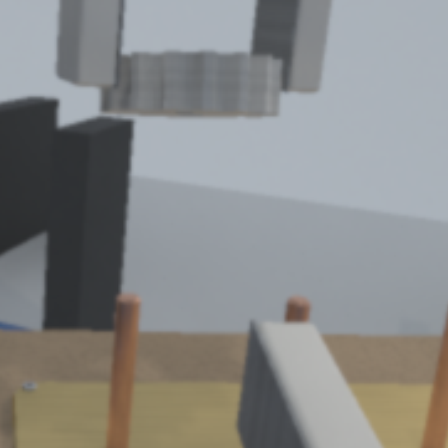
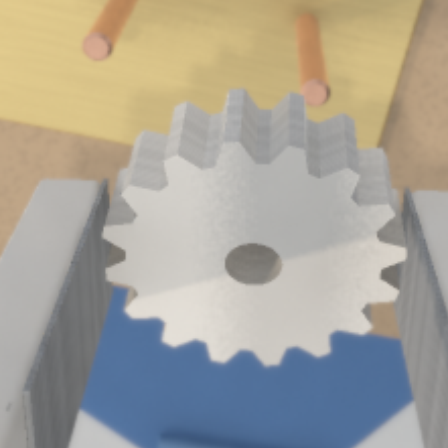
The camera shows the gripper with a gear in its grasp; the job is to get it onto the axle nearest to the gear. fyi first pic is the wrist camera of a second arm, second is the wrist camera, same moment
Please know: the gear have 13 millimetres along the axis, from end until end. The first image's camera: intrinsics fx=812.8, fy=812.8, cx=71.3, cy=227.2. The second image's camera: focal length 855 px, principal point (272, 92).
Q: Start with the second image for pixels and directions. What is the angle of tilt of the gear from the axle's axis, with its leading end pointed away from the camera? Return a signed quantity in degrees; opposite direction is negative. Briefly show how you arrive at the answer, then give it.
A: Leading end at (256, 205)
10 mm back along its center line: (254, 251)
If it were straight, that would be at (255, 241)
The difference has a component of 10.9 px away from the camera
At about 6.0 px/mm, that's 10.9 / 6.0 = 1.8 mm
Its back end leans asin(1.8 / 10) = 10° that way, so its leading end points towards the camera
Answer: -10
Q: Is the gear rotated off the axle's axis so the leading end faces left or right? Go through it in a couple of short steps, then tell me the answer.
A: Leading end at (256, 205)
10 mm back along its center line: (254, 251)
If it were straight, that would be at (255, 241)
The difference has a component of 2.4 px left
At about 7.01 px/mm, that's 2.4 / 7.01 = 0.3 mm
Its back end leans asin(0.3 / 10) = 2° that way, so its leading end points right
Answer: right
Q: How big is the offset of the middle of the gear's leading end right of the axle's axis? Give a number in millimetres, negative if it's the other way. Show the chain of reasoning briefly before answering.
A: Leading end at (256, 205), axle at (315, 94)
Gap along the axis ≈ 46.6 mm
Pushed straight on, it lands at (260, 89)
Its miss has a component of 54.8 px left
Scale that way ≈ 4.92 px/mm
Offset = 54.8 / 4.92 = 11.1 mm
Answer: -11.1
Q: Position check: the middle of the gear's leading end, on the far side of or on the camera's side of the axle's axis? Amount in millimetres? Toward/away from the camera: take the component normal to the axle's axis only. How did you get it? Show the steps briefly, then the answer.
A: The second image: leading end at (256, 205), axle at (315, 94)
The first image: leading end at (188, 113), axle at (129, 295)
Let g be the gap along the axis, d the offset away from the second image's camera, and s the offset to the right in the second image
s ≈ -11.1 mm
In the second image it looks 15.8 mm out along the axis: 0.39 g + 0.92 d + 0.08 s = 15.8
In the first image it looks 44.9 mm out along the axis: 0.94 g + 0.31 d - 0.16 s = 44.9
Solving: g = 46.4 mm, d = -1.5 mm
Answer: 1.5 mm to the camera's side
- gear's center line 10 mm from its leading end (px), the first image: (189, 72)
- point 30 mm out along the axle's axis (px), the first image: (138, 180)
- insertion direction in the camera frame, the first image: [-0.06, 0.96, 0.27]
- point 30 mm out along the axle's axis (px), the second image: (323, 162)
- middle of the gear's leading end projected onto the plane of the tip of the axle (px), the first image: (171, 294)
